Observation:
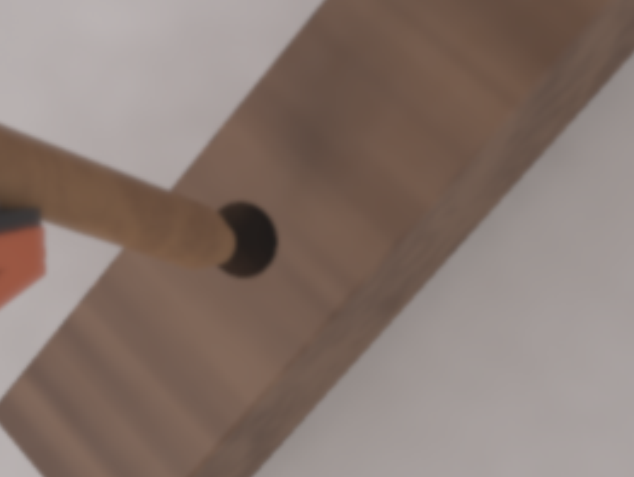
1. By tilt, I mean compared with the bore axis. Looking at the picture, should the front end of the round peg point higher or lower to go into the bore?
higher

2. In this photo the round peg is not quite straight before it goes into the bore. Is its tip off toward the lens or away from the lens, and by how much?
Toward the lens, 6°

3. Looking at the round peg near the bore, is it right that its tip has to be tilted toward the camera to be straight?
No

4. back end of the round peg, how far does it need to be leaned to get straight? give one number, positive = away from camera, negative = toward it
-6°

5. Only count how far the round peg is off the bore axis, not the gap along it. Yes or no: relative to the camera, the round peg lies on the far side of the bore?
No

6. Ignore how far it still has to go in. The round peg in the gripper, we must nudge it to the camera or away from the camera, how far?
Away from the camera, 2.8 mm.

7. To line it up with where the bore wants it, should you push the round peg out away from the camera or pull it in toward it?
Push out
